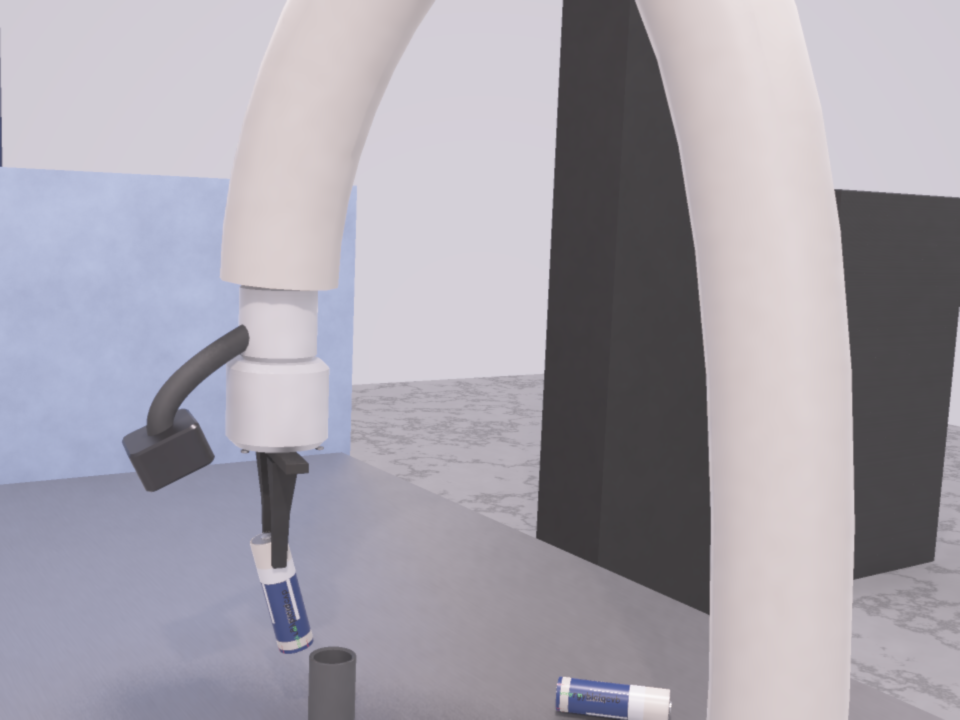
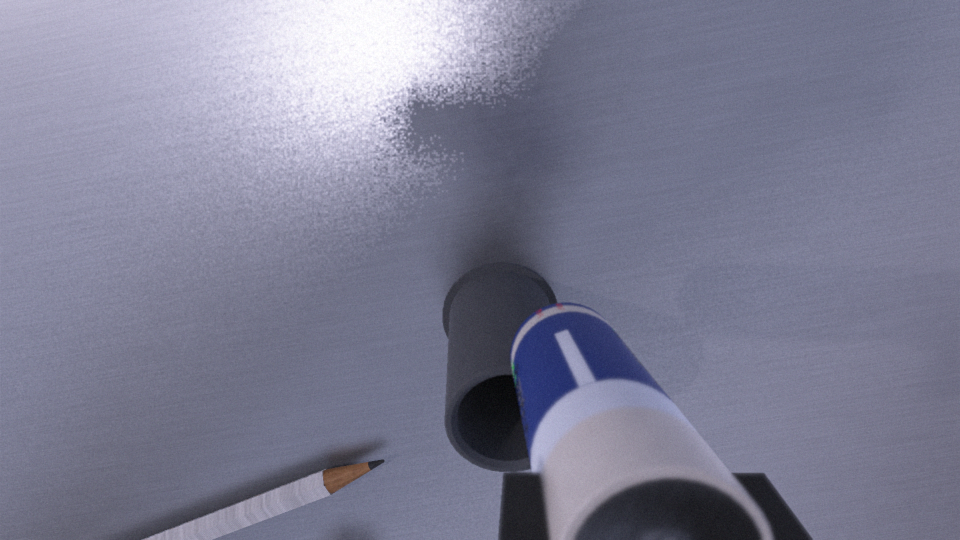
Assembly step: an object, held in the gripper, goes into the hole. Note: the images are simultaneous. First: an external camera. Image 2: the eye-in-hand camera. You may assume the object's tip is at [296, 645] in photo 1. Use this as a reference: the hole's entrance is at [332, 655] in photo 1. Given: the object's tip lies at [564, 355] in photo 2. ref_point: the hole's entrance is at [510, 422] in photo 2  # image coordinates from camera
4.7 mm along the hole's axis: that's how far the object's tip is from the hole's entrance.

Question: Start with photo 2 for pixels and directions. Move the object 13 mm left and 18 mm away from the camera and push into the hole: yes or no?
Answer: No. Swing the object's rear end 2 degrees left and 15 degrees away from the camera, pivoting on its leading end. Then make that move, and guide it straight in.
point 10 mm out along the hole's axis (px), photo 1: [333, 639]
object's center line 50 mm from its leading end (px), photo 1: [275, 568]
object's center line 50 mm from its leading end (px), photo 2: [620, 474]
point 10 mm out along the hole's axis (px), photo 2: [512, 453]
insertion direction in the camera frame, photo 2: [-0.02, -0.43, 0.90]
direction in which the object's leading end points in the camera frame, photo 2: [-0.02, -0.18, 0.98]
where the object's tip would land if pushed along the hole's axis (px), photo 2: [561, 342]
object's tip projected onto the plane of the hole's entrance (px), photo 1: [296, 652]
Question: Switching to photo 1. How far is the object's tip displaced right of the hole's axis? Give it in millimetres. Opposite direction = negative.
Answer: -21
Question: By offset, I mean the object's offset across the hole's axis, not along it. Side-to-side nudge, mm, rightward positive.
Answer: 21 mm
